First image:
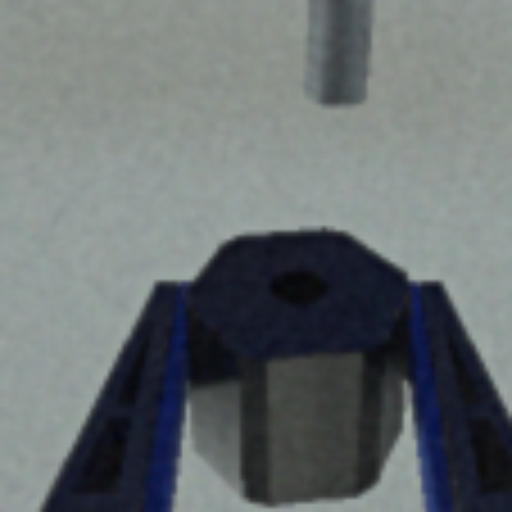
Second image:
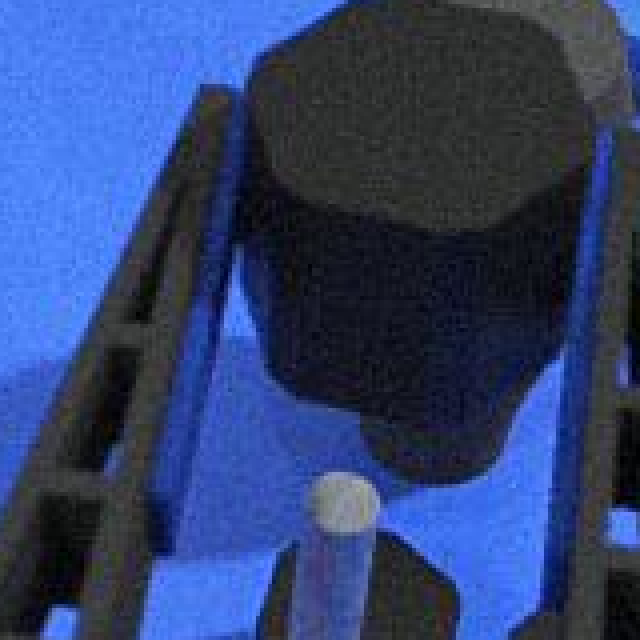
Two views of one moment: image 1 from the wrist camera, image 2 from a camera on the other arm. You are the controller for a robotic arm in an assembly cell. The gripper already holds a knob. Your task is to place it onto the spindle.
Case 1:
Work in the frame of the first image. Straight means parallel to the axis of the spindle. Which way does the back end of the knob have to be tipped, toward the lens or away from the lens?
Toward the lens
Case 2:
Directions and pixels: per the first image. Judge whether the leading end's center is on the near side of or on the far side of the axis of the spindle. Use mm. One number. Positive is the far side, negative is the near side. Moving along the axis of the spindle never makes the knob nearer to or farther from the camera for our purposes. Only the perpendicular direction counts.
+1.9
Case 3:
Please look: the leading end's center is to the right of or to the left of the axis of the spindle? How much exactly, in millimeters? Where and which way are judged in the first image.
2.7 mm left
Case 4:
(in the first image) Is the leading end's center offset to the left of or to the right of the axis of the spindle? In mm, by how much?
2.7 mm left
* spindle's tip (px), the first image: [335, 94]
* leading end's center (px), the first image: [298, 287]
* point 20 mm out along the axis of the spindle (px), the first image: [323, 253]
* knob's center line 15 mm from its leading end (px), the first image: [297, 383]
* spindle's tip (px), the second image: [342, 502]
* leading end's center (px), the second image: [401, 307]
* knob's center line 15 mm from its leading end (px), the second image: [413, 178]
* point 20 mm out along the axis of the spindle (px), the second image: [360, 367]
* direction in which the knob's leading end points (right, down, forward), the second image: [0.04, 0.69, 0.73]
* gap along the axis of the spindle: 26.2 mm
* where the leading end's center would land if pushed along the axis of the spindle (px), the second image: [373, 488]
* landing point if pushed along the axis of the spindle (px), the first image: [310, 85]
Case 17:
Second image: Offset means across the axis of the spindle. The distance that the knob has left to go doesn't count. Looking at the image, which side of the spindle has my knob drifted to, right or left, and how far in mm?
Right, 2.6 mm
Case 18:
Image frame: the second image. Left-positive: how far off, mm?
-2.6 mm
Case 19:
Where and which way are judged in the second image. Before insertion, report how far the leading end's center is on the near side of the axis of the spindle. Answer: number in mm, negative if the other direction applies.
-2.0
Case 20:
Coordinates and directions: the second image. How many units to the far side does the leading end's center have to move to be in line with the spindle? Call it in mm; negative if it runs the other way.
-2.0
